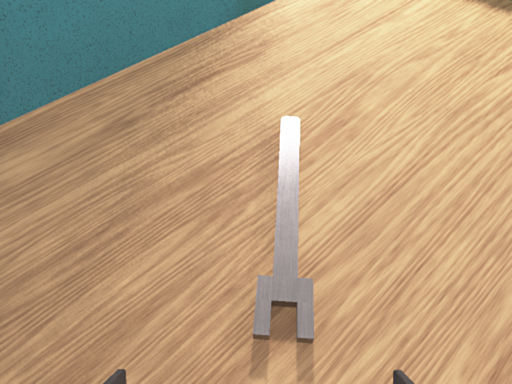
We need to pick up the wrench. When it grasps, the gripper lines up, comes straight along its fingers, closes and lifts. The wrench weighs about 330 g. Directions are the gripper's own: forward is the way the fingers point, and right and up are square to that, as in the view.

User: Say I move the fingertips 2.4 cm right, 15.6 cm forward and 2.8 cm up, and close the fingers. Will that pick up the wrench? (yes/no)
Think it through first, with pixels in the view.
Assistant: Open fingertips: (231, 217) and (353, 216)
Their height above the table: 1.0 cm
Way in: clear.
The fingers overlap it by 0.4 cm from their tips.
Width at the pads: 1.7 cm
Once gripped, the pads press on it about 5° from head-on.
Weight: about 330 g
Center of mass: (287, 215)
The pads can hold that.
Answer: yes

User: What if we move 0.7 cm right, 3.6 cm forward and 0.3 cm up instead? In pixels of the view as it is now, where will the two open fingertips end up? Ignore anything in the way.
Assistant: (170, 320) and (379, 320)

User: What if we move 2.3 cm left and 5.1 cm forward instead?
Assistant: (118, 313) and (309, 313)

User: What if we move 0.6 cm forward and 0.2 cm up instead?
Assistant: (132, 361) and (387, 361)

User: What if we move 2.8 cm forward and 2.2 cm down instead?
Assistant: (152, 383) and (368, 383)

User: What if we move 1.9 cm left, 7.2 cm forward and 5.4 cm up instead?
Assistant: (136, 199) and (313, 198)

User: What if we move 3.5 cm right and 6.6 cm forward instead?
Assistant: (237, 300) and (415, 300)
